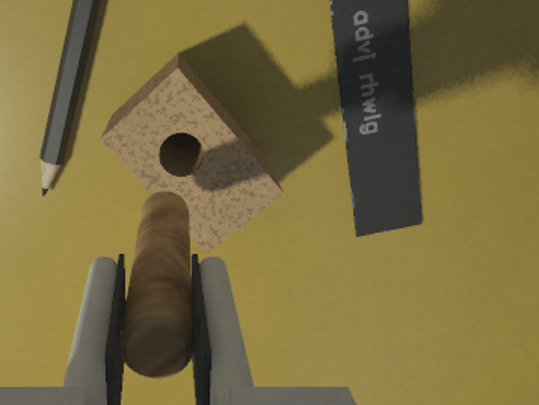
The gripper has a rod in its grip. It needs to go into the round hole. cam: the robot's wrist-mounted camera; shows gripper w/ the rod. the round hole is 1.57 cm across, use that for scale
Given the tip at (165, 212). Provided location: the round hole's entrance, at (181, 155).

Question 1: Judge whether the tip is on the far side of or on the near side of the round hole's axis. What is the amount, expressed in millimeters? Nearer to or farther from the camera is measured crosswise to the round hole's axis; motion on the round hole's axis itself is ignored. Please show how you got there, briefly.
Tip at (165, 212), round hole at (181, 155)
Gap along the axis ≈ 25.8 mm
Pushed straight in, it lands at (166, 188)
Its miss has a component of 33.5 px to the far side
Scale that way ≈ 2.76 px/mm
Offset = 33.5 / 2.76 = 12.1 mm
Answer: Far side, 12.1 mm
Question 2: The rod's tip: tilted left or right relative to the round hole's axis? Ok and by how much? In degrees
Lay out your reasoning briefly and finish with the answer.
Tip at (165, 212)
50 mm back along its center line: (160, 279)
If it were straight, that would be at (160, 279)
The difference has a component of 0.0 px right
At about 3.98 px/mm, that's 0.0 / 3.98 = 0.0 mm
Its rear end leans asin(0.0 / 50) = 0° that way
Answer: 0 degrees
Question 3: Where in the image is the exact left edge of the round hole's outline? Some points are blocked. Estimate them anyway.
(158, 154)
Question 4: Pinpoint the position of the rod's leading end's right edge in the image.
(183, 213)
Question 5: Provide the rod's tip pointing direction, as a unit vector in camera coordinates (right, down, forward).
[0.03, -0.43, 0.90]
